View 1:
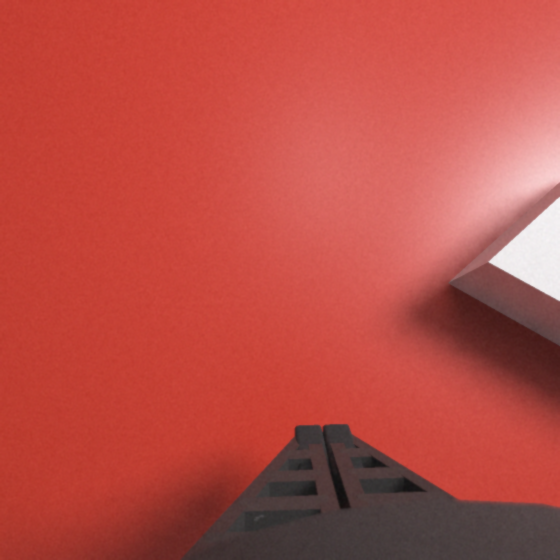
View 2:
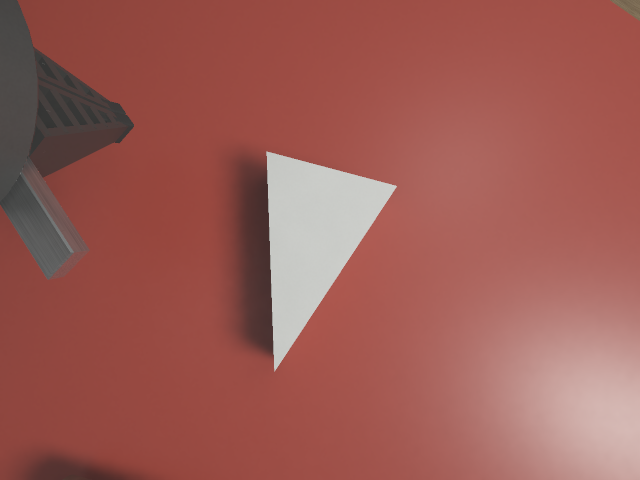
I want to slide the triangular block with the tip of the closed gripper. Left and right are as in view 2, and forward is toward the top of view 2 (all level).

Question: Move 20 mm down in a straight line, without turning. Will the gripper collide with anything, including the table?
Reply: No.
